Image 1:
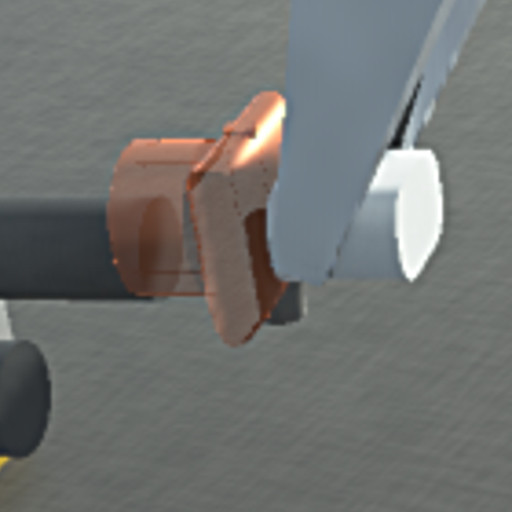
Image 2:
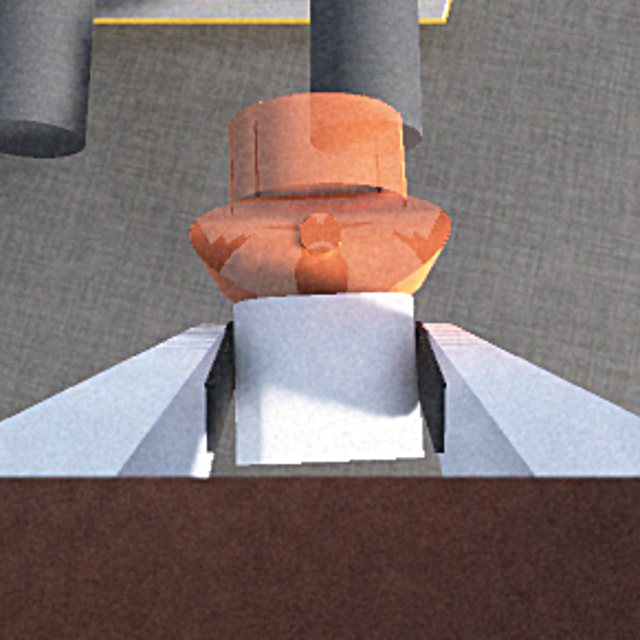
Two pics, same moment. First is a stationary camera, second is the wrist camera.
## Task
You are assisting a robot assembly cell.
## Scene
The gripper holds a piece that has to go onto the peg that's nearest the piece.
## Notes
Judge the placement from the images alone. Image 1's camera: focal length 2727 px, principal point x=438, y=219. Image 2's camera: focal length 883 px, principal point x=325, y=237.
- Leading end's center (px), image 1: x=138, y=218
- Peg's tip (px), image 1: x=160, y=248
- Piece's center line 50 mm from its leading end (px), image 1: x=353, y=214
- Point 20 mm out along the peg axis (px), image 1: x=242, y=249
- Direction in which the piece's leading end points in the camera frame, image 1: [-0.96, 0.01, 0.28]
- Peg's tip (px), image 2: x=365, y=139
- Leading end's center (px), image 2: x=315, y=125
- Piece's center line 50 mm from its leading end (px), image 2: x=326, y=377
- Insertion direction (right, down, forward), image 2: [0.00, -0.97, 0.24]
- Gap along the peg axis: 1.5 mm
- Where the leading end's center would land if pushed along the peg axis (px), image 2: x=315, y=118
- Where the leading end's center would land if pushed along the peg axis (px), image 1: x=132, y=218

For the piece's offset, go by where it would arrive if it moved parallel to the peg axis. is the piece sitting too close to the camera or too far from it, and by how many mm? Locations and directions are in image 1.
too close to the camera, 14.9 mm

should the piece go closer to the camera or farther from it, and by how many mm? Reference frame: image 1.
farther from the camera, 14.9 mm

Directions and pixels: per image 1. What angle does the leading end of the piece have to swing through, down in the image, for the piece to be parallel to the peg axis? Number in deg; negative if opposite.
-1

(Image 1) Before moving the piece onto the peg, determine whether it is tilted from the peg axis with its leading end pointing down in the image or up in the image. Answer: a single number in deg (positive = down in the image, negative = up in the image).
1

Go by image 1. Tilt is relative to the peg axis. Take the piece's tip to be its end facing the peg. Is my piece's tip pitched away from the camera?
No.

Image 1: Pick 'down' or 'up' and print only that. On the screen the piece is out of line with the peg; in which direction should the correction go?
down

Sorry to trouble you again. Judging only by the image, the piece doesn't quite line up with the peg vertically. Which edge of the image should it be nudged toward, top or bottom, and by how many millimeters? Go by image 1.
Bottom, 6.8 mm

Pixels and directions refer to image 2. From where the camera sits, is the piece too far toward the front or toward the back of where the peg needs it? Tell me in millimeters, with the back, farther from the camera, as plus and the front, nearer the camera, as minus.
-12.7 mm

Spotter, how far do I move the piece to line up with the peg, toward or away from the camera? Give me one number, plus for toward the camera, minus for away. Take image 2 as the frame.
-12.7 mm
